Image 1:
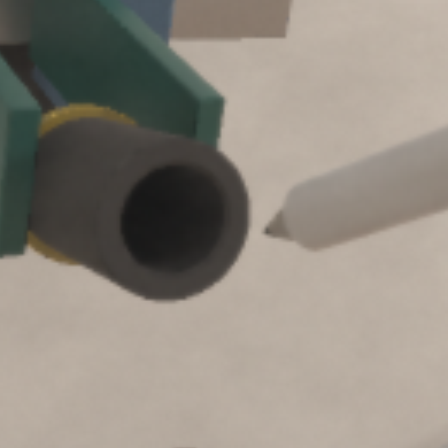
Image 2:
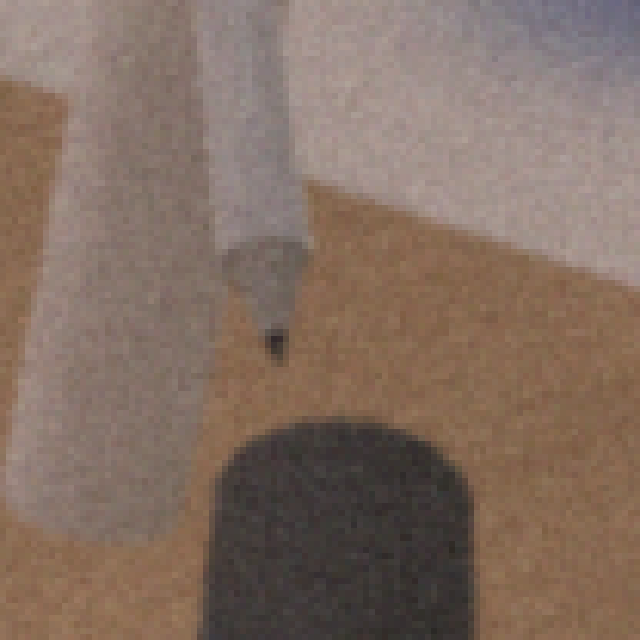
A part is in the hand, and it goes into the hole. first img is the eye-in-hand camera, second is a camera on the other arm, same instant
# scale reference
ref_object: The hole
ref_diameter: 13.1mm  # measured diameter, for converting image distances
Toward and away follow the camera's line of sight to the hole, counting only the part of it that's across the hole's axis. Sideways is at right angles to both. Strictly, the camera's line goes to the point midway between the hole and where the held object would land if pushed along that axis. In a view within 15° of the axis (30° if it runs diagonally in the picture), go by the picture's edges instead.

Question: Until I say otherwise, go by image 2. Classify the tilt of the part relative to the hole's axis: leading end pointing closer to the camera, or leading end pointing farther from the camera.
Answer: Farther
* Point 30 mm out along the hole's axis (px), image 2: (353,234)
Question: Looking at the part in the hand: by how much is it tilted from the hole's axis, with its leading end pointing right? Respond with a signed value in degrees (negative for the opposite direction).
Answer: 10
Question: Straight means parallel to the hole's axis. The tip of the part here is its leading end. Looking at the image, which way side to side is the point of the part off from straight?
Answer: Right
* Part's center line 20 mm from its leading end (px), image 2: (253,153)
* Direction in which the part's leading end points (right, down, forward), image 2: [0.10, 0.86, -0.50]
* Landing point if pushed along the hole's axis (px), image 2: (267,499)
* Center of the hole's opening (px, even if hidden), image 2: (342,503)
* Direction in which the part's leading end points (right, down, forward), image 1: [-0.62, 0.31, 0.72]
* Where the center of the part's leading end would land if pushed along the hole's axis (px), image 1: (219,215)
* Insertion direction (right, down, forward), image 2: [-0.07, 0.67, -0.74]
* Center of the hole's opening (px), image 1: (175,219)
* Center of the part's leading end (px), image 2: (278,363)
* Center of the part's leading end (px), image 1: (266,231)
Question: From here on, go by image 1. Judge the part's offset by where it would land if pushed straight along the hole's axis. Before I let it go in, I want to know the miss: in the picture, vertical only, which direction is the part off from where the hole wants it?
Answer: Up
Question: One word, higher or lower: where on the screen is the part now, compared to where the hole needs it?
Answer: higher
